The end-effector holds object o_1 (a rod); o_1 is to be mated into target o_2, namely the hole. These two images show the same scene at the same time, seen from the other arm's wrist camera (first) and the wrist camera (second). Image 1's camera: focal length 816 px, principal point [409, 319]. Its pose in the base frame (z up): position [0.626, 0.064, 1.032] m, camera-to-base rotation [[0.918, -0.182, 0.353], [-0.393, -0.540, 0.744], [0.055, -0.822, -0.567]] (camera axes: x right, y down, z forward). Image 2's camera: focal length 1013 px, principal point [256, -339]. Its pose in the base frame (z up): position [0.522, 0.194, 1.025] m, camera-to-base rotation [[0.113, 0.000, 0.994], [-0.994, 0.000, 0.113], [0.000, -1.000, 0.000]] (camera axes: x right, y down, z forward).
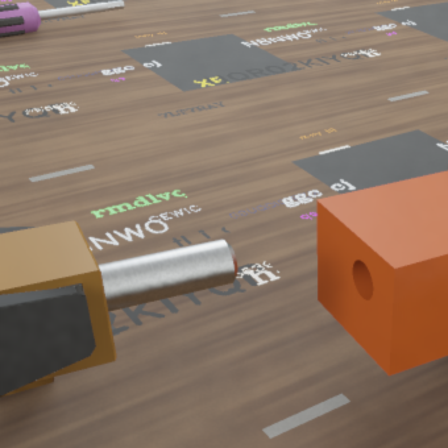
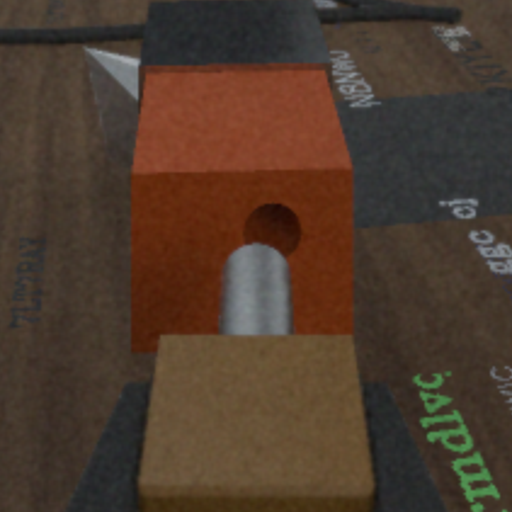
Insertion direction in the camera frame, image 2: [-0.05, 0.00, 1.00]
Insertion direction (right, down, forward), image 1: [0.84, -0.27, 0.47]
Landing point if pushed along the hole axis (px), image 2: [247, 165]

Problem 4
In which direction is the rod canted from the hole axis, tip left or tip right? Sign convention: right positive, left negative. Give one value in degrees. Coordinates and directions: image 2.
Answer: 2.8

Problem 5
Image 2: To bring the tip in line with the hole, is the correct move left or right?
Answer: Right

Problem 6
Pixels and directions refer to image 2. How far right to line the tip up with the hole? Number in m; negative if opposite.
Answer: 0.0029

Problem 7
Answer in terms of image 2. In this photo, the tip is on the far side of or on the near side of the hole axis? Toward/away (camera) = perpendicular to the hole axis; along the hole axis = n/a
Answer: Near side
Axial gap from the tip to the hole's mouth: 0.0287 m
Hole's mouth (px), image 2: [272, 232]
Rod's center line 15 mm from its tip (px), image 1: [158, 276]
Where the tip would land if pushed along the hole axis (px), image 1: [354, 230]
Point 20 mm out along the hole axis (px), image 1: [281, 303]
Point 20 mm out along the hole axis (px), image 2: [281, 313]
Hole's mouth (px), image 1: [362, 280]
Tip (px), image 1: [231, 260]
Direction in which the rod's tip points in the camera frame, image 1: [0.87, -0.24, 0.43]
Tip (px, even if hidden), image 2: [256, 274]
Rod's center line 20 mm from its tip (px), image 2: [256, 383]

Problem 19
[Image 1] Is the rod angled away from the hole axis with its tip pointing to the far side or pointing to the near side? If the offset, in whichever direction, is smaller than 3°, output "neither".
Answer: neither
